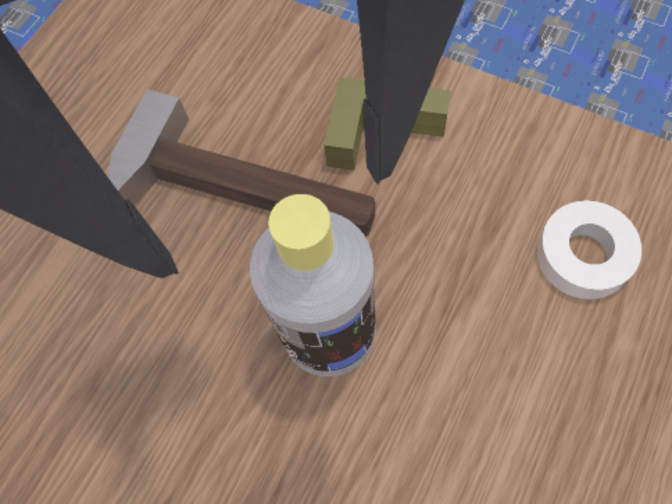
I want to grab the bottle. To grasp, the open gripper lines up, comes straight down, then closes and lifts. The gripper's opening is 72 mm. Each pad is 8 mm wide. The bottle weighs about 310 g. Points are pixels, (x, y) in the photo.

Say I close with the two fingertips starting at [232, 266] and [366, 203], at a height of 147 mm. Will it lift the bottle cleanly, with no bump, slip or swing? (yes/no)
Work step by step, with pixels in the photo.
Way in: clear.
The fingers overlap it by 20 mm from their tips.
Width at the pads: 27 mm
Once gripped, the pads press on it head-on.
Weight: about 310 g
Center of mass: [320, 296], 4 mm horizontally from the middle of where it's gripped
The pads can hold that.
Answer: yes
